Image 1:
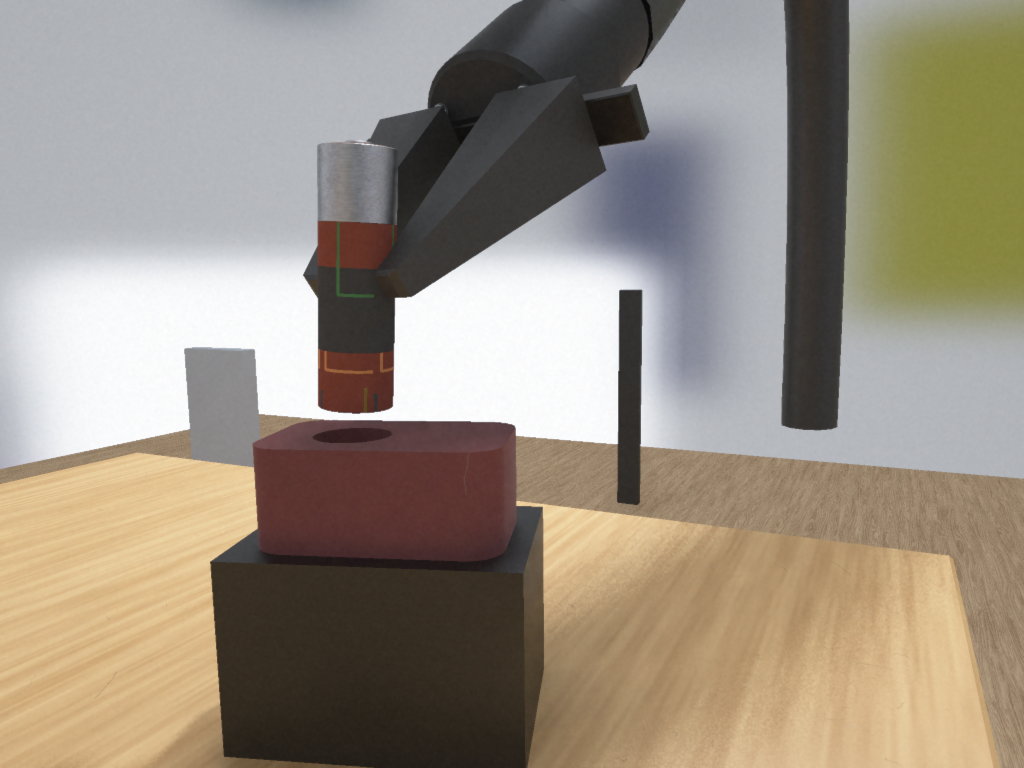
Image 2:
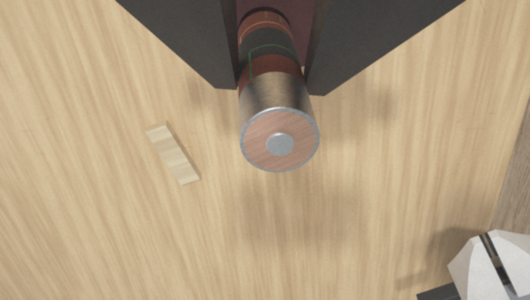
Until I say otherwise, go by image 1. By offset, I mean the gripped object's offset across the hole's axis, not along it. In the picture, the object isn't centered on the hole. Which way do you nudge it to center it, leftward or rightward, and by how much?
Leftward, 1.2 mm
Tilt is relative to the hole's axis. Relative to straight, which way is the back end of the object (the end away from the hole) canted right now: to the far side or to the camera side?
Camera side
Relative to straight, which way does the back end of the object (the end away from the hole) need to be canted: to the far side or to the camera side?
Far side
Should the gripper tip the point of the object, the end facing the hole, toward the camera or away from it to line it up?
Toward the camera
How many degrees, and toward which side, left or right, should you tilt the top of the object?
3 degrees, left
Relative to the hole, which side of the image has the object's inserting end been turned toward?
Left
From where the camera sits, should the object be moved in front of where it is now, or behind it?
in front
